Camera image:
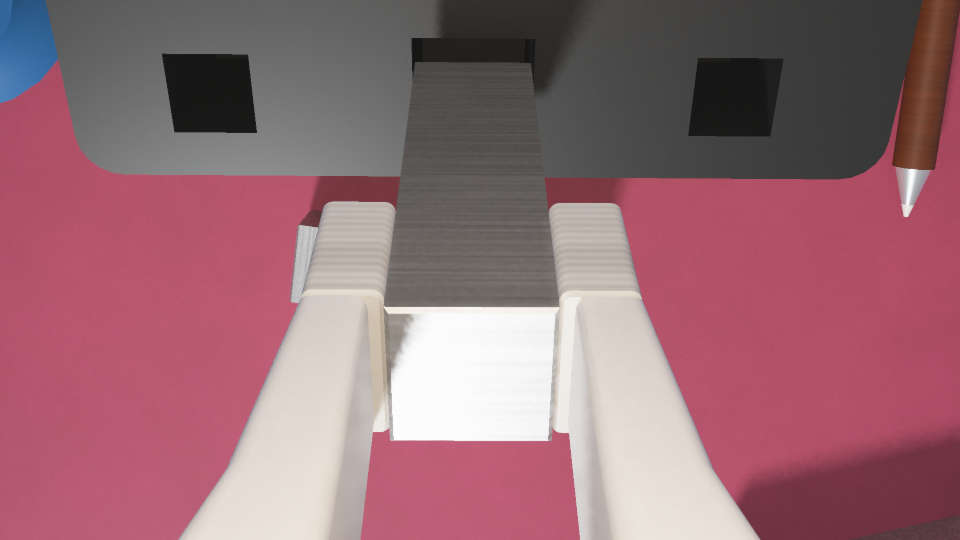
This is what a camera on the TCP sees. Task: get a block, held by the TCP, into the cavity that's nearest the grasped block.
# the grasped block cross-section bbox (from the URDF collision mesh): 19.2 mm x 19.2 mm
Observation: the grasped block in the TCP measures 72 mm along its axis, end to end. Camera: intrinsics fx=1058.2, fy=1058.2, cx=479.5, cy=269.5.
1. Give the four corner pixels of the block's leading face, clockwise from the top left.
(418, 63), (527, 64), (524, 162), (420, 161)

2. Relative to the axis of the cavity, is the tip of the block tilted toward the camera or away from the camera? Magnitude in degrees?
0°

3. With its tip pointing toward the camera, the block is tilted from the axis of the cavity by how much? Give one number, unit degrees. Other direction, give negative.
0

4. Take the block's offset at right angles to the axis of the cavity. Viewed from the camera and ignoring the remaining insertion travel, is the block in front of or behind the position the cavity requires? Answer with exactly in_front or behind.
in_front

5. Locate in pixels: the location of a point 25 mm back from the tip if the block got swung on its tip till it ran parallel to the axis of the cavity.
(472, 183)

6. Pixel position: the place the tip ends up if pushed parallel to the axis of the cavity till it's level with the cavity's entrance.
(472, 91)

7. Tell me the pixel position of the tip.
(472, 114)

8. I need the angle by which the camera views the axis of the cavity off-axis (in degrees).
23°

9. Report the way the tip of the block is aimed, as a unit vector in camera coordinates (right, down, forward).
[0.00, -0.54, 0.84]

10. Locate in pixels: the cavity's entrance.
(473, 96)

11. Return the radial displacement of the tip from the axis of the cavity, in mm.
1 mm
